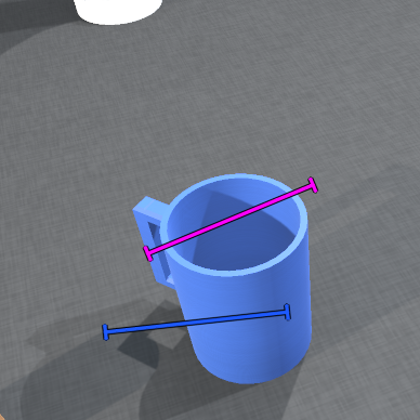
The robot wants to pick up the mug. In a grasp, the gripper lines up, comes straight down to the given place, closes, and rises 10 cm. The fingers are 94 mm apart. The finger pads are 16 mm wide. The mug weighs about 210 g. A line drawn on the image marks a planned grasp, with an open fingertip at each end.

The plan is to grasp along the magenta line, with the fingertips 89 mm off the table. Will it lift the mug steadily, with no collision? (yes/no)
yes
